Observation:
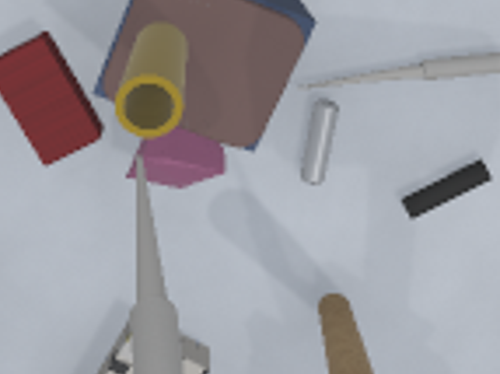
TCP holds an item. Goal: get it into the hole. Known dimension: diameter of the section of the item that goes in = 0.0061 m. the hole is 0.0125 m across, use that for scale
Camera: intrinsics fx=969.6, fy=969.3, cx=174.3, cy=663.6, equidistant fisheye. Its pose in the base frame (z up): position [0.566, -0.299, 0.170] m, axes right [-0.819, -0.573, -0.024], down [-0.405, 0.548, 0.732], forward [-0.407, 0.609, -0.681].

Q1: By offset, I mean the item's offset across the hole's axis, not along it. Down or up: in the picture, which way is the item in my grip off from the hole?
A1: down

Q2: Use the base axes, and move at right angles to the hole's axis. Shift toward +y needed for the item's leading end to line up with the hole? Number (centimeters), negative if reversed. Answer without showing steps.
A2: -0.51

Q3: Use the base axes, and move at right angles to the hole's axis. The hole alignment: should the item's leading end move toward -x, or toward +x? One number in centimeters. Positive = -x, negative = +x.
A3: -0.25

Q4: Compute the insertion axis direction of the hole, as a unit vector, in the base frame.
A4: [0.00, 0.00, -1.00]

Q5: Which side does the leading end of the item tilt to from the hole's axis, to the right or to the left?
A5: Left

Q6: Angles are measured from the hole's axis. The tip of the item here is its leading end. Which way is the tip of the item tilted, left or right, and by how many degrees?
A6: Left, 6 degrees

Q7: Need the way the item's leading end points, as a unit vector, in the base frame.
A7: [0.25, -0.19, -0.95]

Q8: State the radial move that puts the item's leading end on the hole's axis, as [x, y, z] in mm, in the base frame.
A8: [2.5, -5.1, 0.0]

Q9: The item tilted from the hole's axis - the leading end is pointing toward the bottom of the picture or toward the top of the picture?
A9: Up

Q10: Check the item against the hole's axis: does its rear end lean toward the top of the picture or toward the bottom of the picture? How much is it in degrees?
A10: 17 deg down

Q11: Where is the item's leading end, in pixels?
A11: x=139, y=156

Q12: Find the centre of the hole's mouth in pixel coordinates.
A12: x=148, y=106

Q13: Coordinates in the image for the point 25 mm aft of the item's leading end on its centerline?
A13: x=145, y=223

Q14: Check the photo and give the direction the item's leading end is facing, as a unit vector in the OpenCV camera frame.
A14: [-0.07, -0.90, 0.43]

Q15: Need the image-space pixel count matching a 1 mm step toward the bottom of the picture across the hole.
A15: 3.7

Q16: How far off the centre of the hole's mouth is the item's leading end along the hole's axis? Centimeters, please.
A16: Hard to tell from nearly end-on: probably 2.00 to 4.60 cm. A side view would settle it.

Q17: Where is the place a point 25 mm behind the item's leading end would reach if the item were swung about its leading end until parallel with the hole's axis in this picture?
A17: x=132, y=191

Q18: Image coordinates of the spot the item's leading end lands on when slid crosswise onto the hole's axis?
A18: x=143, y=134

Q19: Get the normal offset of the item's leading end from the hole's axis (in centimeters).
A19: 0.56
